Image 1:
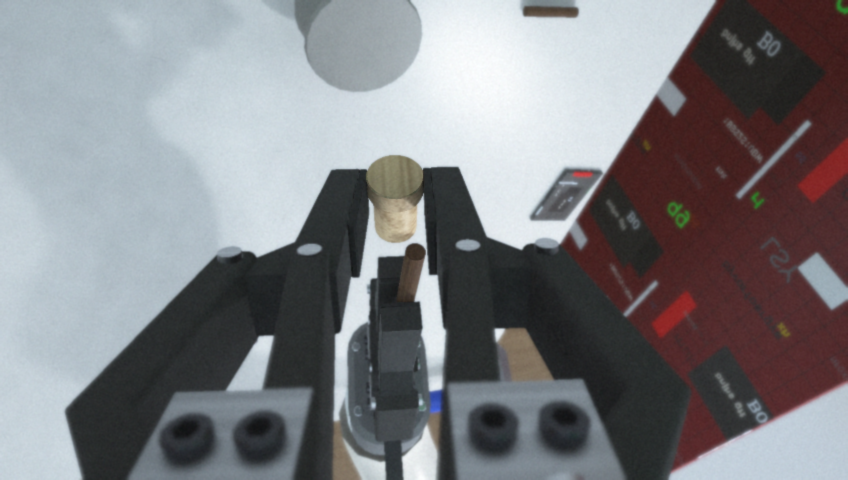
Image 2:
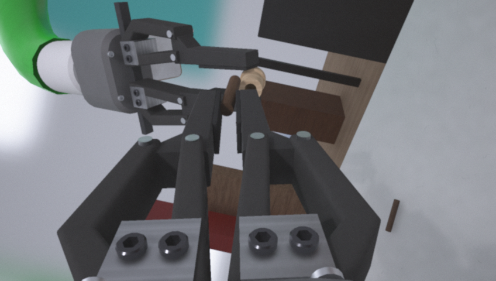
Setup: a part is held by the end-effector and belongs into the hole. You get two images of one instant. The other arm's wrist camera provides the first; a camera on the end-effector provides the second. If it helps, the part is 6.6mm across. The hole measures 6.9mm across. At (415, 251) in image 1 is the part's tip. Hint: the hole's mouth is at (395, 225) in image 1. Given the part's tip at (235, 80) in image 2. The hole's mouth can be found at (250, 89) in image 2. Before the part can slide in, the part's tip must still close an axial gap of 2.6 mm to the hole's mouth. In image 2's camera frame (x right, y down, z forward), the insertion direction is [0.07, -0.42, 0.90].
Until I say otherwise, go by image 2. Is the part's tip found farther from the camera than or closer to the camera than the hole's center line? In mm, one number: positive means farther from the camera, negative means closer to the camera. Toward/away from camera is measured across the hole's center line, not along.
-3
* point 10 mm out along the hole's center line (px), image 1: (395, 243)
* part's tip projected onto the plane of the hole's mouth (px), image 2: (235, 79)

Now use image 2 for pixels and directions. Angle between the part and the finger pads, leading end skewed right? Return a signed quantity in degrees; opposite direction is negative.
6.2
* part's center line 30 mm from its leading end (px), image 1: (406, 297)
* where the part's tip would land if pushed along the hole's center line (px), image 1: (415, 247)

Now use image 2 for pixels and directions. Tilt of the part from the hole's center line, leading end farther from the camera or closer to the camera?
closer

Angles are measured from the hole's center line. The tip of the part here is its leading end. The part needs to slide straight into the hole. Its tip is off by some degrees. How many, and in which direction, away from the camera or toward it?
4.8 degrees, toward the camera.
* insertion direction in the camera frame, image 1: [0.04, -0.56, -0.83]
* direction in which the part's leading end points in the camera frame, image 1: [0.13, -0.56, -0.82]
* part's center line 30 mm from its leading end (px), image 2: (228, 102)
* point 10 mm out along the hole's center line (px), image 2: (249, 94)

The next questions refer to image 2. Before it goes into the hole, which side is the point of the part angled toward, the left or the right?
It's angled toward the left.

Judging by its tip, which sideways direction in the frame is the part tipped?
Left
